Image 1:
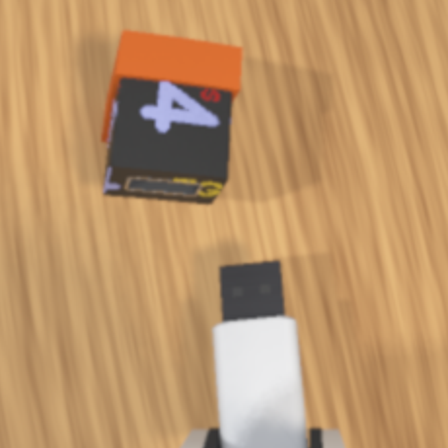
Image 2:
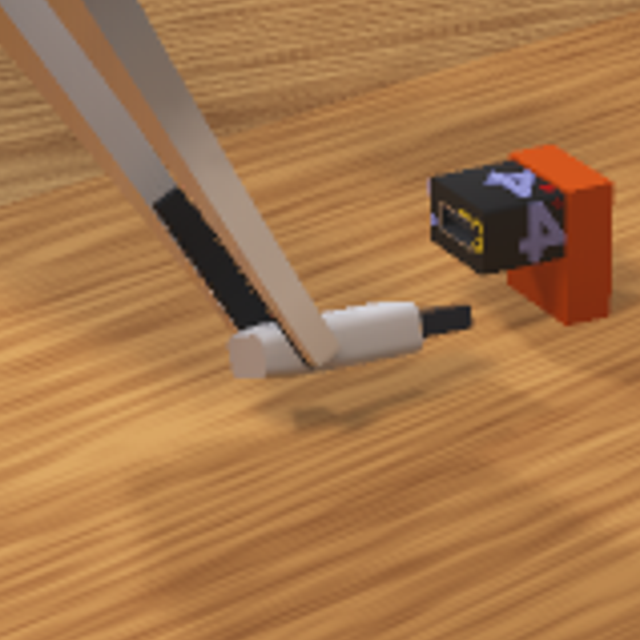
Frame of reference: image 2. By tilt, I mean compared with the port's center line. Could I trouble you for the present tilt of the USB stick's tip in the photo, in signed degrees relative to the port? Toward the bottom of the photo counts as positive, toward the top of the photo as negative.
+2°
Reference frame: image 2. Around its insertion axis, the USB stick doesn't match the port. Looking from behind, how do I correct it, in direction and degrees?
Clockwise by 22°
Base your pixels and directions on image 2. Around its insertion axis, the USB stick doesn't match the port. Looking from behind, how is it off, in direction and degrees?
Counter-clockwise by 22°
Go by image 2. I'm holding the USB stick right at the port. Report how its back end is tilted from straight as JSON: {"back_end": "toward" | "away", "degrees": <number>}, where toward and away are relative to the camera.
{"back_end": "toward", "degrees": 6}
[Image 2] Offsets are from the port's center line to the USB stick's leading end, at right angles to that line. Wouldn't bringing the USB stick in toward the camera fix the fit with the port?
No
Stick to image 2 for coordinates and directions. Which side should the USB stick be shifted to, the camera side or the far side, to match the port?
The far side, 13 mm.
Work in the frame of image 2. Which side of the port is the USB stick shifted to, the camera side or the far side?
The camera side, 13 mm.
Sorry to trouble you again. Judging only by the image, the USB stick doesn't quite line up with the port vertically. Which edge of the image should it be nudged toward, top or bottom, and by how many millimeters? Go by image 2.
Top, 17 mm
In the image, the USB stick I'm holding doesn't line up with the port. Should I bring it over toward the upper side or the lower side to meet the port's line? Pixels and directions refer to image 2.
upper
